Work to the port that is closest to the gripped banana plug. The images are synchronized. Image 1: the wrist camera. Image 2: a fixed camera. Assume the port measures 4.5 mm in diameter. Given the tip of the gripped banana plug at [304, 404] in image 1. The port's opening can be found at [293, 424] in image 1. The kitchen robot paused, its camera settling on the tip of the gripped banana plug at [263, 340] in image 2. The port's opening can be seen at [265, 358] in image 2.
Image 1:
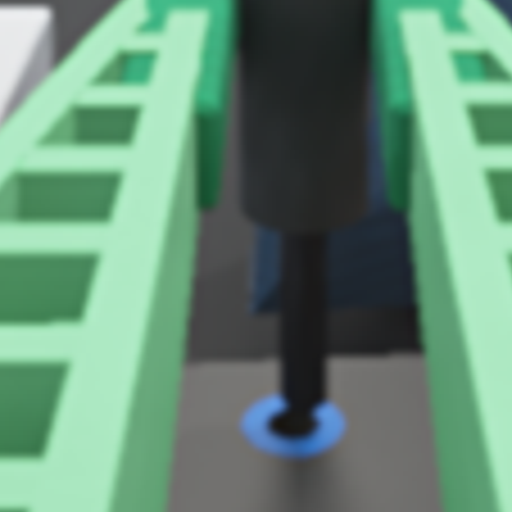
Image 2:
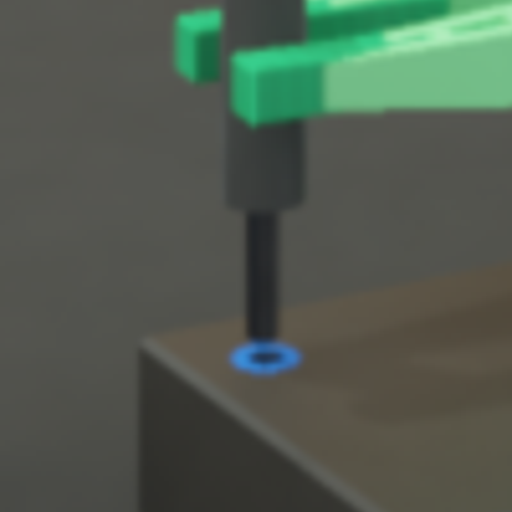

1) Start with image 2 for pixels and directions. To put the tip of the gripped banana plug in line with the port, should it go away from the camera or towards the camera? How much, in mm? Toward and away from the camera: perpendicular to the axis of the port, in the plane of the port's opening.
towards, 1 mm
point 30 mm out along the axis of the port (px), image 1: [292, 82]
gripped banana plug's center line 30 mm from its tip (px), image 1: [304, 59]
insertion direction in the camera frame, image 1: [0.00, 0.96, 0.26]
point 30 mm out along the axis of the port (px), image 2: [266, 120]
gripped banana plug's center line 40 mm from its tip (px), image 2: [263, 22]
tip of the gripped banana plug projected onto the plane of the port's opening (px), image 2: [263, 355]
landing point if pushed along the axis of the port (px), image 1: [304, 424]
